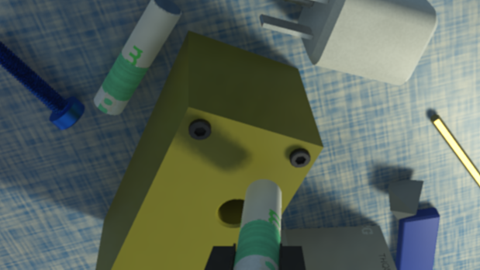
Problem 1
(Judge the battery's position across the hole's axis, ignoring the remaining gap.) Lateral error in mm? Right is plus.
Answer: 9 mm
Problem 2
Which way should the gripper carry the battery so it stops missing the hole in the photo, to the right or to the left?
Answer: It should carry it to the left.
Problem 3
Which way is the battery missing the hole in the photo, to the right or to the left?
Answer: It's missing it to the right.
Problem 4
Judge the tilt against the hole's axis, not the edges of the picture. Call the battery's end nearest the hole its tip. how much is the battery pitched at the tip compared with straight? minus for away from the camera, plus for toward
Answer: -16°
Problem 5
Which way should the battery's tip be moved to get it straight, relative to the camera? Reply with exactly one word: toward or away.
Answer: toward
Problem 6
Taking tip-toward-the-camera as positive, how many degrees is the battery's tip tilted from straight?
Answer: -16 degrees
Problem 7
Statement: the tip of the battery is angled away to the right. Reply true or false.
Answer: true
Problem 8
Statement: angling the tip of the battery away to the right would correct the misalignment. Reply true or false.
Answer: false
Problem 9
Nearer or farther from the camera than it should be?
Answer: nearer
